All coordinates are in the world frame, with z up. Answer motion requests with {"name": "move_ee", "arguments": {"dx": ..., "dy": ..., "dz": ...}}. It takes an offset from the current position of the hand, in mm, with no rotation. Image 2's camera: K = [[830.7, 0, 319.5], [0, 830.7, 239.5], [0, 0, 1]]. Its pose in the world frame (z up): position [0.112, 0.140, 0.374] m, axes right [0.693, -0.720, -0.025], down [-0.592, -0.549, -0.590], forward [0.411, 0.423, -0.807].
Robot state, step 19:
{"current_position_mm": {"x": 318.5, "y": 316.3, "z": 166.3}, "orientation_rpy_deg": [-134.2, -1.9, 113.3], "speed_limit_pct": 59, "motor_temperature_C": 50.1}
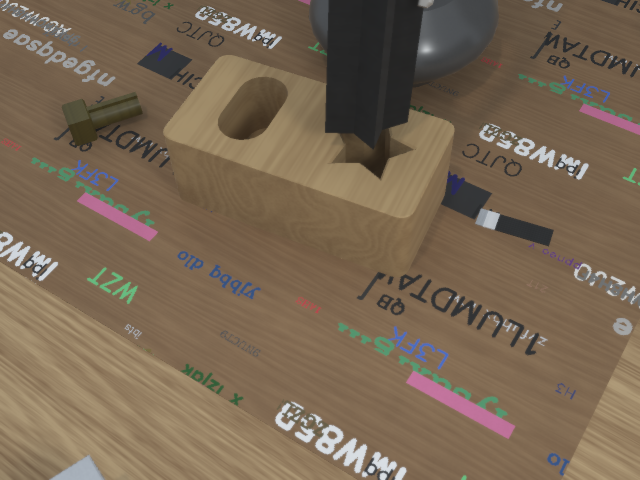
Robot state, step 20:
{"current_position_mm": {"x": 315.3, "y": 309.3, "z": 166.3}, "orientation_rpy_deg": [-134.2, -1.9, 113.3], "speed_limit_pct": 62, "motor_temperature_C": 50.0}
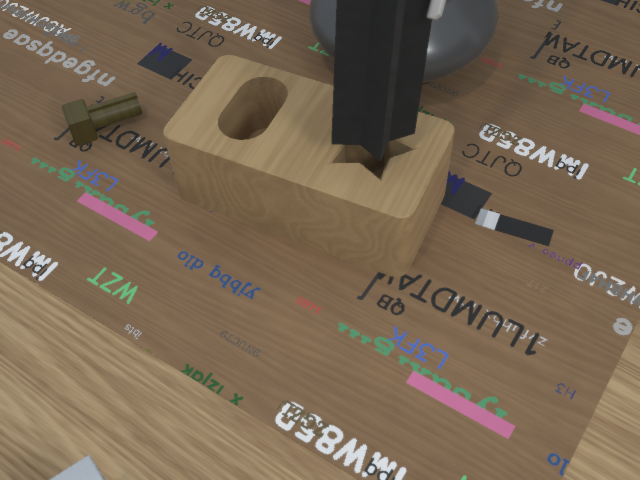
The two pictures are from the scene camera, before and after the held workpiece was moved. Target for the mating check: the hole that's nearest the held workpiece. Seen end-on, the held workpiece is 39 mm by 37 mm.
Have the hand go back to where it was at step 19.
{"name": "move_ee", "arguments": {"dx": 3.2, "dy": 7.0, "dz": 0.0}}

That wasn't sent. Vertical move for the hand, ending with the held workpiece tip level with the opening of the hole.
{"name": "move_ee", "arguments": {"dx": 0.0, "dy": 0.0, "dz": -9.4}}
